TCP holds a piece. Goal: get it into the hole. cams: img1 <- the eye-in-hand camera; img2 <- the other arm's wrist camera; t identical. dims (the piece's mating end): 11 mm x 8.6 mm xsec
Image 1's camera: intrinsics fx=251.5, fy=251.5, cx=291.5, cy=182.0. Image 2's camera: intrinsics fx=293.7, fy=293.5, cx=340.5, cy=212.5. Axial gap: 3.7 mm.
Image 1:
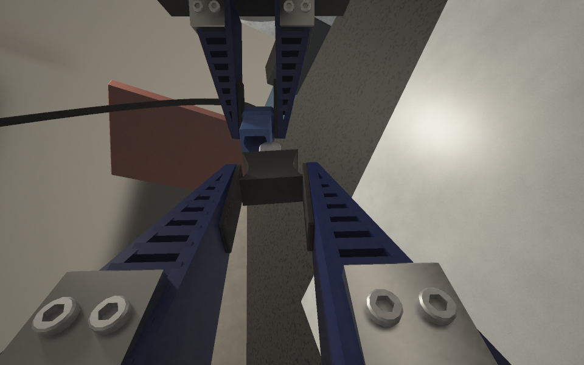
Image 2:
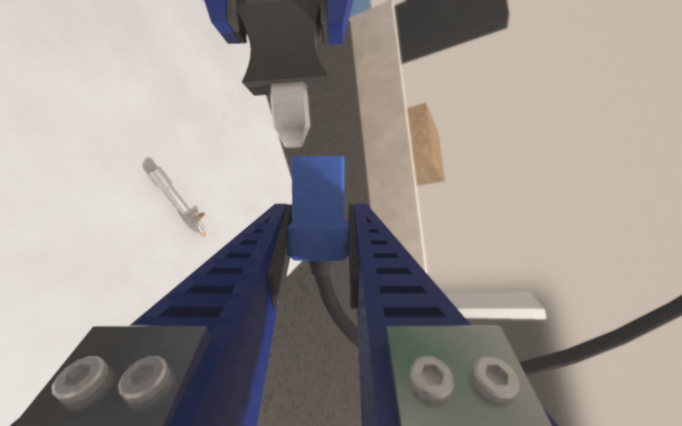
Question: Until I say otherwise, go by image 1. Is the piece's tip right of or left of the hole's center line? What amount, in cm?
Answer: right, 0.74 cm
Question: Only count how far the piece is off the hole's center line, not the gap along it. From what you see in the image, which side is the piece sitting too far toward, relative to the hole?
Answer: The right
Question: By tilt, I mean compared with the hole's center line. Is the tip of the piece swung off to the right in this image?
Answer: No.
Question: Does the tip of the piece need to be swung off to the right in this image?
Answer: Yes.
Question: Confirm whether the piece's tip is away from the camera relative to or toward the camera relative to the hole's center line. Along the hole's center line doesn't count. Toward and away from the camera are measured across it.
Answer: toward
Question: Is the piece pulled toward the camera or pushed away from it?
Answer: pulled
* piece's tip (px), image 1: [270, 144]
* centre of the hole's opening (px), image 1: [255, 142]
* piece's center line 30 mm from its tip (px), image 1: [272, 179]
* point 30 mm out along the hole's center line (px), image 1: [248, 175]
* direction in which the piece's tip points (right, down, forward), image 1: [-0.10, -0.59, 0.80]
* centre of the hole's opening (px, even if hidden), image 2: [319, 159]
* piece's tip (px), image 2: [293, 146]
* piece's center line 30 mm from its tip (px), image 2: [284, 43]
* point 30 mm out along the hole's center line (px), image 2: [318, 57]
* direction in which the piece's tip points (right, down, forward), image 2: [0.08, 0.99, 0.09]
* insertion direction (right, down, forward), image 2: [0.00, 1.00, 0.09]
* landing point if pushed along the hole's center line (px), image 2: [293, 158]
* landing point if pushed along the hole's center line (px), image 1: [270, 141]
